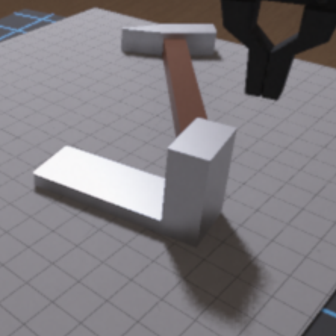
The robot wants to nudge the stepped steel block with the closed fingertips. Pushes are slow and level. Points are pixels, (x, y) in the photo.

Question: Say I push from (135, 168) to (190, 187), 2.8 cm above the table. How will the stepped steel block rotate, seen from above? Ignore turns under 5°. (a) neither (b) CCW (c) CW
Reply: a
